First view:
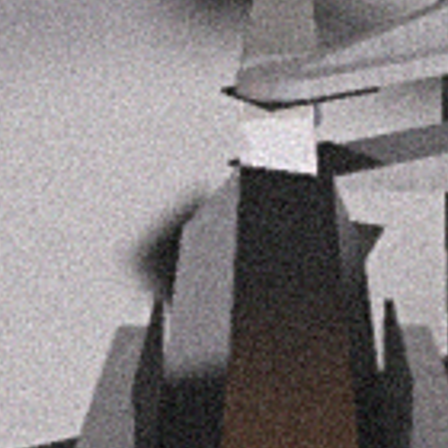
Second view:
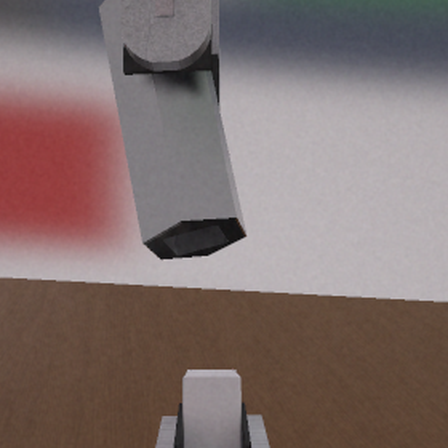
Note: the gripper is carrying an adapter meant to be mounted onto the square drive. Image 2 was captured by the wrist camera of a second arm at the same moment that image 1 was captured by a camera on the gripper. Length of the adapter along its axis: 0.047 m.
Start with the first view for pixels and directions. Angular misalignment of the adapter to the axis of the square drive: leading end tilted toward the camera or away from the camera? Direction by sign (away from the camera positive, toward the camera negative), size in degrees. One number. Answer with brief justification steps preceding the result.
If it were straight, the adapter would be seen about 19° from end-on
It's seen about 30° from end-on
Its tail end leans 30 - 19 = 11° away from the camera, so its leading end points toward the camera
Final answer: -11
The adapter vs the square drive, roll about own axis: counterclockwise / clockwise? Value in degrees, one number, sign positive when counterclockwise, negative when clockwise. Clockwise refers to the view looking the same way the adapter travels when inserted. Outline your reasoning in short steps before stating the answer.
Across its leading end, its midline runs from [188, 227] to [358, 250]
Matched to the square drive, that would run from [188, 245] to [360, 233]
So it's rolled about 13° clockwise
Final answer: -13
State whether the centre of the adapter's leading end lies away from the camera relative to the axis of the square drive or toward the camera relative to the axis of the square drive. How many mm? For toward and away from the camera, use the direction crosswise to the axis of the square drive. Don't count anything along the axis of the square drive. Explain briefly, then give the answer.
The first view: leading end at [274, 239], square drive at [277, 158]
The second view: leading end at [196, 240], square drive at [211, 372]
Let g be the gap along the axis, d the offset away from the first view's camera, and s the offset to the right in the first view
s ≈ 0.1 mm
In the first view it looks 8.5 mm out along the axis: 0.27 g + 0.96 d = 8.5
In the second view it looks 23.2 mm out along the axis: 0.99 g - 0.02 d + 0.14 s = 23.2
Solving: g = 23.5 mm, d = 2.3 mm
Final answer: 2.3 mm away
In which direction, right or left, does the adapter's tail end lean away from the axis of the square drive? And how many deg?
1 deg right
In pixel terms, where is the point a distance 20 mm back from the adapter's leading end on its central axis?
[274, 347]
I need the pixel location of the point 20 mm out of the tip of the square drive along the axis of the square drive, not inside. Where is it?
[275, 207]
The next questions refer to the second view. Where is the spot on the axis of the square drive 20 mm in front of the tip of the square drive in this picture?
[210, 259]
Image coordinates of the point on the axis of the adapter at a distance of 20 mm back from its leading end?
[175, 137]
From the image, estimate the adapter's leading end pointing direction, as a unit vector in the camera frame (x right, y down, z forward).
[0.20, 0.97, -0.17]
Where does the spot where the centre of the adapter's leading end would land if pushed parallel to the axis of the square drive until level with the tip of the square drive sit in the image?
[197, 372]
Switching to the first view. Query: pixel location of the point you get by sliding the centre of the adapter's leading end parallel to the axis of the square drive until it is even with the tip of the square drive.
[277, 177]
